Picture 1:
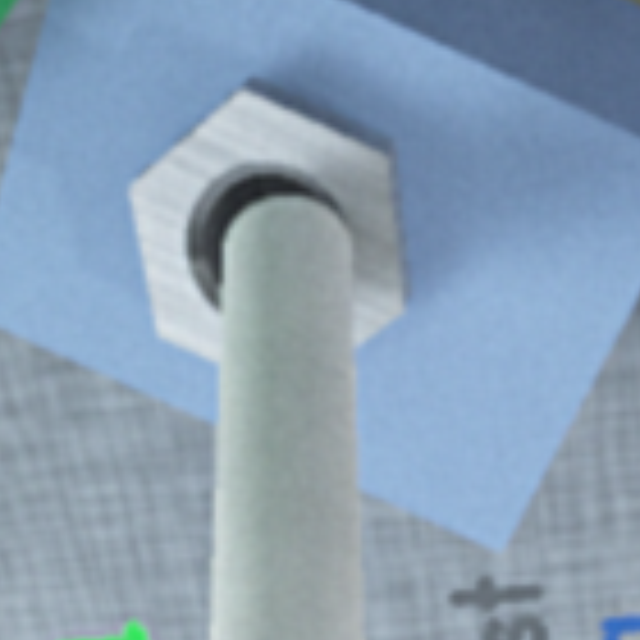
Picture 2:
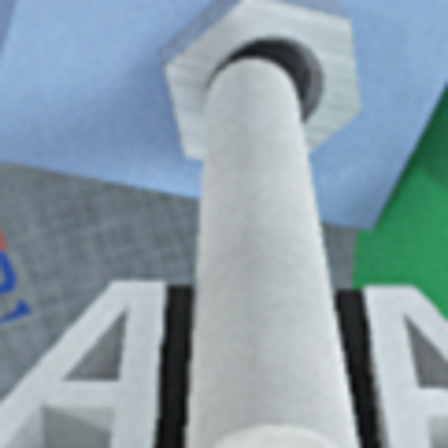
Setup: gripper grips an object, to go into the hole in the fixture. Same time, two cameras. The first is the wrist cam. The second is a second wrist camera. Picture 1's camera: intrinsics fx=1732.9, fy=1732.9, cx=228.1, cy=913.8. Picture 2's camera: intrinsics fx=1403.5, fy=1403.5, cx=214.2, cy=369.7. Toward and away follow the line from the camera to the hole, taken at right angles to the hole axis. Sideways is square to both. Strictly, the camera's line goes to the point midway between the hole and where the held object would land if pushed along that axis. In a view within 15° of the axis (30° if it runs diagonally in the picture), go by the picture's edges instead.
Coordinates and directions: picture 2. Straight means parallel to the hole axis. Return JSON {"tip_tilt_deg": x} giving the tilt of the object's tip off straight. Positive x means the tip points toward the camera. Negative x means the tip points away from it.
{"tip_tilt_deg": -20.1}
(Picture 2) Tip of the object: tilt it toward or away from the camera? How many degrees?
Toward, 20.1°
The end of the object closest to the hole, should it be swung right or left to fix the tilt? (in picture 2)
It should be swung left.
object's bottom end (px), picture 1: [287, 253]
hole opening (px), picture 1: [267, 250]
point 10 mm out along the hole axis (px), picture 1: [242, 289]
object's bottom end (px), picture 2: [251, 104]
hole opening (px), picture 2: [265, 90]
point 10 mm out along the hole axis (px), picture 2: [284, 134]
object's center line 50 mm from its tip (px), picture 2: [259, 247]
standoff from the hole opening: 2 mm
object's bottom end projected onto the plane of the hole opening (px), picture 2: [248, 95]
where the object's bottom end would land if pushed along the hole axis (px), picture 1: [292, 245]
